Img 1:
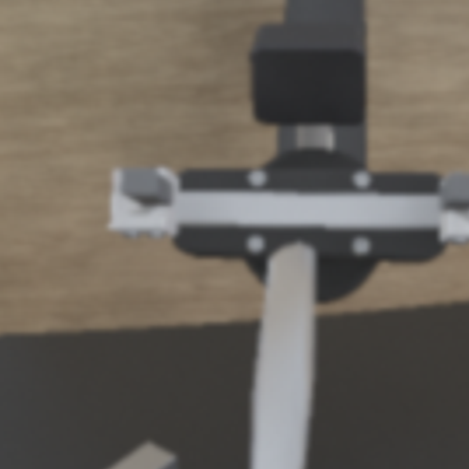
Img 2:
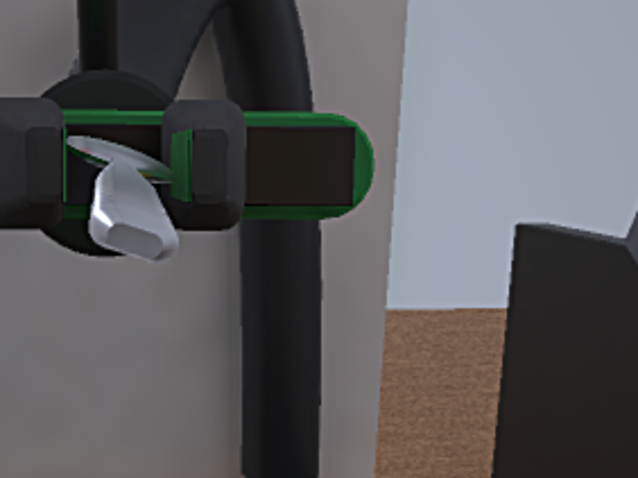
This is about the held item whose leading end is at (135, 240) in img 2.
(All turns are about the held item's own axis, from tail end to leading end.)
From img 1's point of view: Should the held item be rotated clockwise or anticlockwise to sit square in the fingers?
Clockwise
